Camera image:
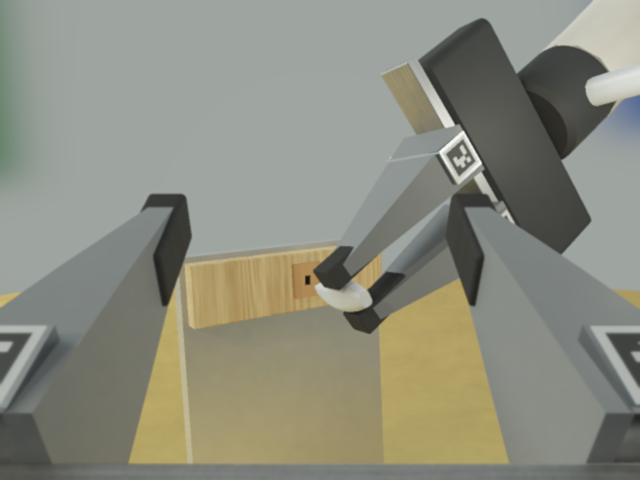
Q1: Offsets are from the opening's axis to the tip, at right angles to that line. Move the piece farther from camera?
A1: Yes
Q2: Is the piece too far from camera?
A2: No
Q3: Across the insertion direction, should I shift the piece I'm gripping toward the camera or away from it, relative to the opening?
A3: I should shift it away from the camera.
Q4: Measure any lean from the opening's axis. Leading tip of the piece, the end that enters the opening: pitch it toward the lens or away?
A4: Toward the lens
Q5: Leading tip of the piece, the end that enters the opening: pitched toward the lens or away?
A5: Away
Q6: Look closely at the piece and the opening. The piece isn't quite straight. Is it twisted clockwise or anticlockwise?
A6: anticlockwise
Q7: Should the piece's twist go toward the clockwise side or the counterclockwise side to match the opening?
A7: clockwise
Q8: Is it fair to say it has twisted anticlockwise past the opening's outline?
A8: Yes
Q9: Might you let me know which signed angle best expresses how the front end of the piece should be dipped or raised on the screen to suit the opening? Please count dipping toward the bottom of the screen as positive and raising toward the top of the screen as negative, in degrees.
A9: -1.8°
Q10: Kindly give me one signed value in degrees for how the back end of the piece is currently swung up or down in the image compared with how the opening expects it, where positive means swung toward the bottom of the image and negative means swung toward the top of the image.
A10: -1.8°
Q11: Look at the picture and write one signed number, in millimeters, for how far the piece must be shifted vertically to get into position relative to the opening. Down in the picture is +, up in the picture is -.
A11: -3 mm
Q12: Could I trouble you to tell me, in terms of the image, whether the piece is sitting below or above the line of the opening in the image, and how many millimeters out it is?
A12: Below, 3 mm
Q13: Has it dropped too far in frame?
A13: Yes
